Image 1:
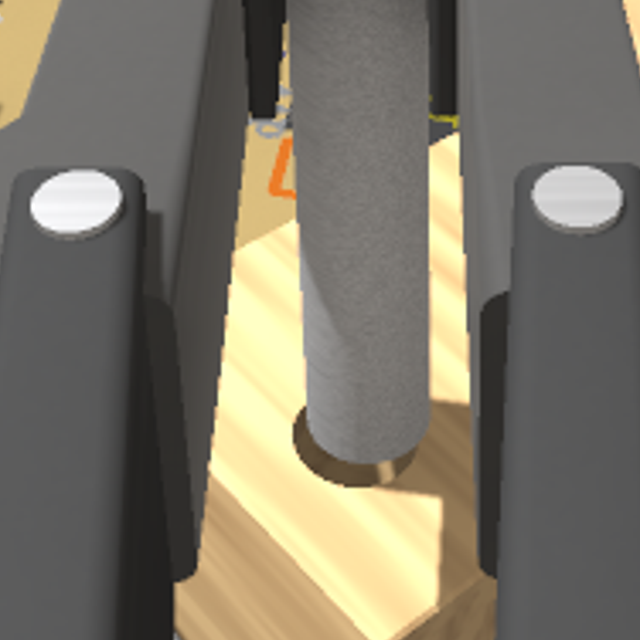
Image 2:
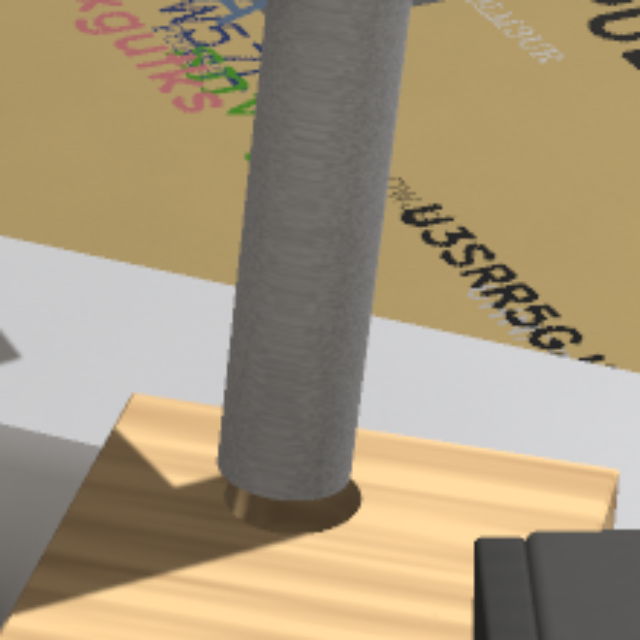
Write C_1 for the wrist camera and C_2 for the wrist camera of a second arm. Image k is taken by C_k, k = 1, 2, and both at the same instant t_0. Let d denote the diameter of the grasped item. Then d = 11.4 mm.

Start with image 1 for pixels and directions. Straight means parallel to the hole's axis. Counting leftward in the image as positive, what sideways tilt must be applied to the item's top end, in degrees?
-6°
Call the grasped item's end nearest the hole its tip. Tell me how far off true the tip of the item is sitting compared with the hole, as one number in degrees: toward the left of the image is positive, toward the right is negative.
-6°
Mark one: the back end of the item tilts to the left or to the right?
left
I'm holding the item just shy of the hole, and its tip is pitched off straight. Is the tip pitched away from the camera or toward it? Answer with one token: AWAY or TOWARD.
AWAY
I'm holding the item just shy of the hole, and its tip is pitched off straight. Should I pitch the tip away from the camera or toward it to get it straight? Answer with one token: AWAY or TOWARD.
TOWARD
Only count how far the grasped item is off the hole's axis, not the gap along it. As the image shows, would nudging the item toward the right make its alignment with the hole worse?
Yes
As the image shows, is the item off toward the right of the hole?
Yes
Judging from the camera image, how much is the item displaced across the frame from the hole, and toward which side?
1.0 mm toward the right
